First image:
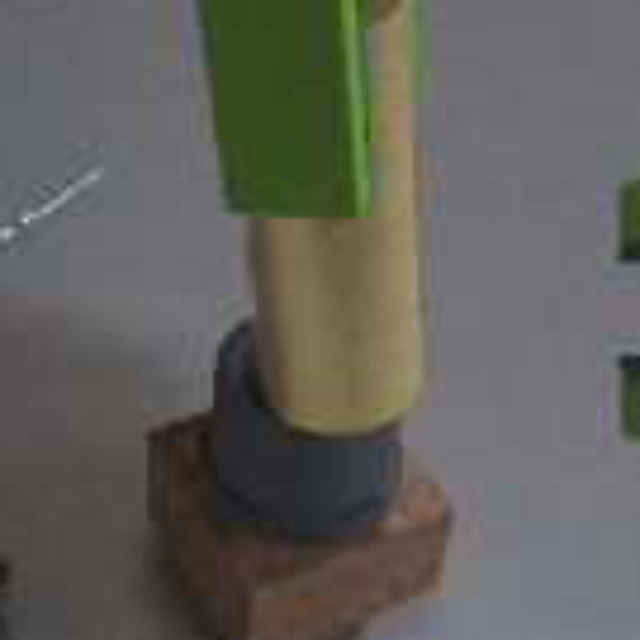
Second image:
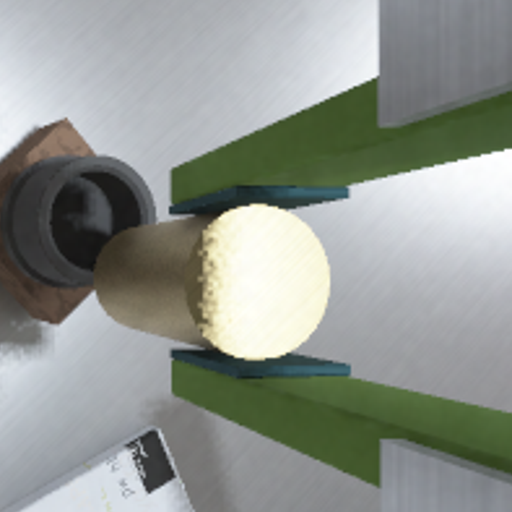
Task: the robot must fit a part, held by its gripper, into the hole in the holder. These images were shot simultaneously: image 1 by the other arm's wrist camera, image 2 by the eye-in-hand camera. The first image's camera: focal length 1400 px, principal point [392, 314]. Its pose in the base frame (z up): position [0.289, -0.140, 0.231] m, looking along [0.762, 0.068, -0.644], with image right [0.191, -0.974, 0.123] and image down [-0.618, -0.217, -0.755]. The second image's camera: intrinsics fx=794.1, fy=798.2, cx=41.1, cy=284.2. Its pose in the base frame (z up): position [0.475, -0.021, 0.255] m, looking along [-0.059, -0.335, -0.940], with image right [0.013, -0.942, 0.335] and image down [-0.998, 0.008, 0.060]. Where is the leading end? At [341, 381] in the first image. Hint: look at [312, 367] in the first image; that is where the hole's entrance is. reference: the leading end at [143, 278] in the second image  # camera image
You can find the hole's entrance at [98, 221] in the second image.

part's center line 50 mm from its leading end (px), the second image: [214, 280]
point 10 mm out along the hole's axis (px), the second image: [114, 220]
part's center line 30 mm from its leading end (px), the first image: [329, 236]
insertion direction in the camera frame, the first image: [-0.12, 0.76, 0.64]
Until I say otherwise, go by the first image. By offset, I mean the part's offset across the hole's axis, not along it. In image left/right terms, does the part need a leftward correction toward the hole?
Yes
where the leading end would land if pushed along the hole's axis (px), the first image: [334, 431]
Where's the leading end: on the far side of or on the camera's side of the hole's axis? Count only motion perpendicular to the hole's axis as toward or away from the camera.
camera's side
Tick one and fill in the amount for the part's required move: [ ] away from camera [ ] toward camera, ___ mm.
Away from camera, 16 mm
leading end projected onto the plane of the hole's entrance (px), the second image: [123, 275]
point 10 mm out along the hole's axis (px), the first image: [316, 327]
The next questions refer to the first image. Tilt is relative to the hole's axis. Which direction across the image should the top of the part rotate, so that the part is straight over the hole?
Right
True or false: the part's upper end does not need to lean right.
false
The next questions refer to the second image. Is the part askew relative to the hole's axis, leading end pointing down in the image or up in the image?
down
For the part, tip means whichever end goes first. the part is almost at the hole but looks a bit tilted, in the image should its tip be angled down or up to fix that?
its tip should be angled up.
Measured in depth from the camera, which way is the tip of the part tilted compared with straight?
Away from the camera
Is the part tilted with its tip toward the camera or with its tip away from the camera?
It's tilted 10° with its tip away from the camera.
